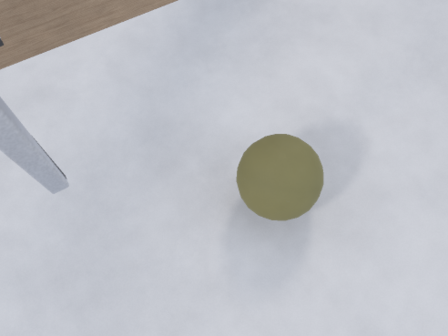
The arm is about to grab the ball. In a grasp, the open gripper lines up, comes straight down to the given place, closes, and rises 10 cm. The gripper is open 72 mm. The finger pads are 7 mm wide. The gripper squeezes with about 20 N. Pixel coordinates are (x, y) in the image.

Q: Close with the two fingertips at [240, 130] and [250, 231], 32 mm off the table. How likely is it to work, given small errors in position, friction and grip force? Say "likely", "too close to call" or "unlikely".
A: unlikely
